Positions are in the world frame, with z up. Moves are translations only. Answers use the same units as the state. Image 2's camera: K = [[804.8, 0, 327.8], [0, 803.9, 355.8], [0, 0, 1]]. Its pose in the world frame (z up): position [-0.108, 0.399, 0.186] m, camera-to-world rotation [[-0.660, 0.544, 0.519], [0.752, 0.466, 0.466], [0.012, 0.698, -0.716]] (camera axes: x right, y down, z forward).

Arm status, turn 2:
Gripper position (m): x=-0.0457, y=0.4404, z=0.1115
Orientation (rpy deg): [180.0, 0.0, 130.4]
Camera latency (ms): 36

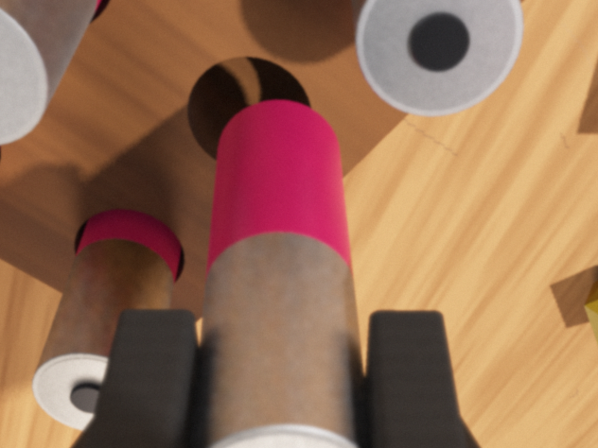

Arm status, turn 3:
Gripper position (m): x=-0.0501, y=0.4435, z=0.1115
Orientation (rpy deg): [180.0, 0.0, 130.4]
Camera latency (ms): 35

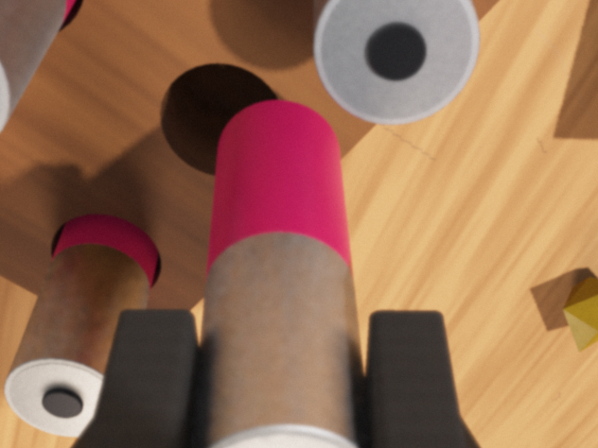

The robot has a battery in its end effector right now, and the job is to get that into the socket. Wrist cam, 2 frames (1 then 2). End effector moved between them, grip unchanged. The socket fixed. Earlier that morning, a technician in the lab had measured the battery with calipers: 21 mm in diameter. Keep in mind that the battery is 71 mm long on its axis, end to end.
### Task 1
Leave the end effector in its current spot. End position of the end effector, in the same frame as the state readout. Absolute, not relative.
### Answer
x=-0.0501, y=0.4435, z=0.1115
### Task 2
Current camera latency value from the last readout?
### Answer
35 ms
